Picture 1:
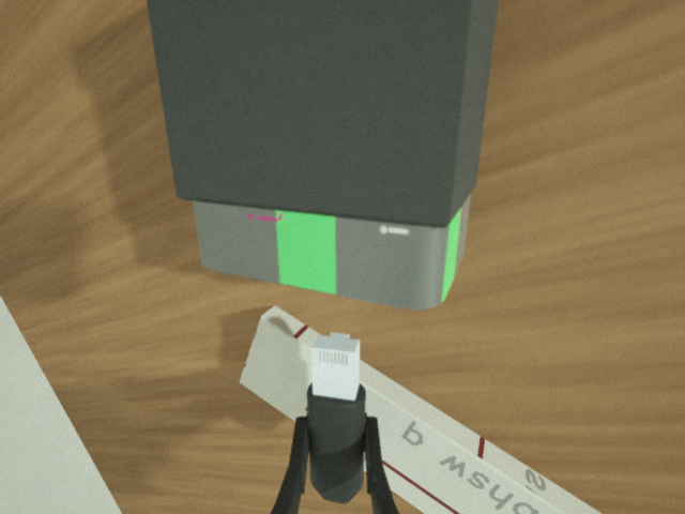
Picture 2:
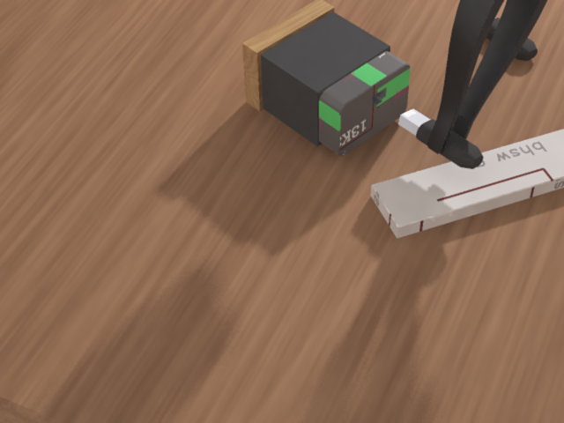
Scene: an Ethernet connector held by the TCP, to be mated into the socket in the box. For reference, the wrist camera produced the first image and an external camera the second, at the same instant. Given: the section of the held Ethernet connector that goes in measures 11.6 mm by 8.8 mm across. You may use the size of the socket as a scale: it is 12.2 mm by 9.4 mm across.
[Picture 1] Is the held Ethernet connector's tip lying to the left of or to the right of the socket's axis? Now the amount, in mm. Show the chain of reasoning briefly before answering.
Tip at (336, 343), socket at (331, 272)
Gap along the axis ≈ 21.3 mm
Pushed straight in, it lands at (335, 269)
Its miss has a component of 4.2 px to the right
Scale that way ≈ 4.11 px/mm
Offset = 4.2 / 4.11 = 1.0 mm
Final answer: 1.0 mm right

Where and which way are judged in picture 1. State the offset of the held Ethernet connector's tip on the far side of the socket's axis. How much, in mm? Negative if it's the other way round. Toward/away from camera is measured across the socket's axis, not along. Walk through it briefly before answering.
Picture 1: tip at (336, 343), socket at (331, 272)
Picture 2: tip at (405, 116), socket at (379, 96)
Let g be the gap along the axis, d the offset away from picture 1's camera, and s the offset to the right in picture 1
s ≈ 1.0 mm
In picture 1 it looks 18.8 mm out along the axis: 0.92 g - 0.38 d = 18.8
In picture 2 it looks 1.6 mm across the axis (down is positive): 0.92 d - 0.39 s = 1.6
Solving: g = 21.3 mm, d = 2.2 mm
Final answer: 2.2

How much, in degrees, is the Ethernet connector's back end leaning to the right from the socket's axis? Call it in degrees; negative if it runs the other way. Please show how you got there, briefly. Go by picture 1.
Tip at (336, 343)
50 mm back along its center line: (337, 482)
If it were straight, that would be at (337, 482)
The difference has a component of 0.0 px to the right
At about 3.22 px/mm, that's 0.0 / 3.22 = 0.0 mm
Its back end leans asin(0.0 / 50) = 0° that way
Final answer: 0

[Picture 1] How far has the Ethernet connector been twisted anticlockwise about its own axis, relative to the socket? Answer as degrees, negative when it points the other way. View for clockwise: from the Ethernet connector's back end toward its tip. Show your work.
Across its tip, its midline runs from (314, 341) to (357, 346)
Matched to the socket, that would run from (316, 338) to (356, 348)
So it's rolled about 12° clockwise
Final answer: -12
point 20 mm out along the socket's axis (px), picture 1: (332, 344)
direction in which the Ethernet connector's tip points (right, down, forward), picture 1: [0.00, -0.94, -0.35]
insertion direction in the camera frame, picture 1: [0.00, -0.94, -0.35]
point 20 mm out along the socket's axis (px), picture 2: (404, 112)
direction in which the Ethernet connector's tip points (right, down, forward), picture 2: [-0.68, -0.52, 0.51]
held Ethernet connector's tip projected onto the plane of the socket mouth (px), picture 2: (379, 99)

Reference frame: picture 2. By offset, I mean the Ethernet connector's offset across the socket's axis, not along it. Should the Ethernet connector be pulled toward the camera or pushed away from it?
pulled
